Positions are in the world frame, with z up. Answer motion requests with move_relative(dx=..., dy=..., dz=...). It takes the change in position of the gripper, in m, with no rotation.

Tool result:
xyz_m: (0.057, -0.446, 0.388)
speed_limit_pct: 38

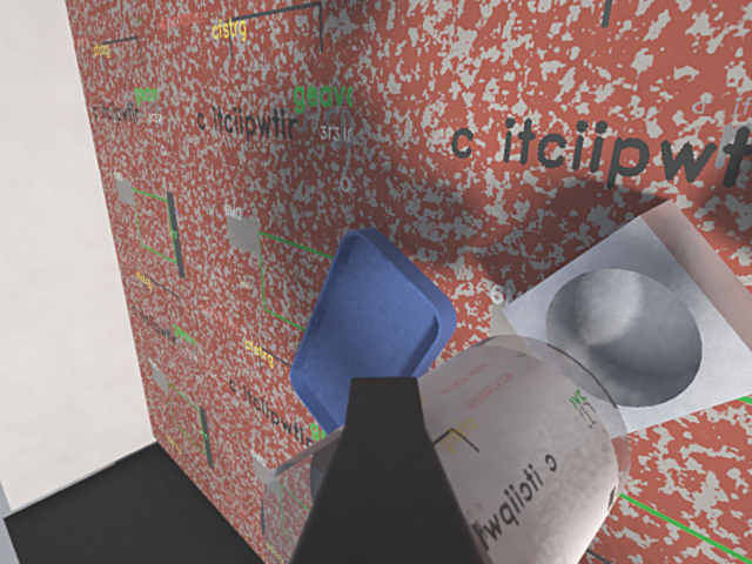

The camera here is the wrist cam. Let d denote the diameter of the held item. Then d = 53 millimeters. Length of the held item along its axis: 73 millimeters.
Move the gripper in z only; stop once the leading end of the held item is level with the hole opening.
move_relative(dx=0.000, dy=0.000, dz=-0.067)
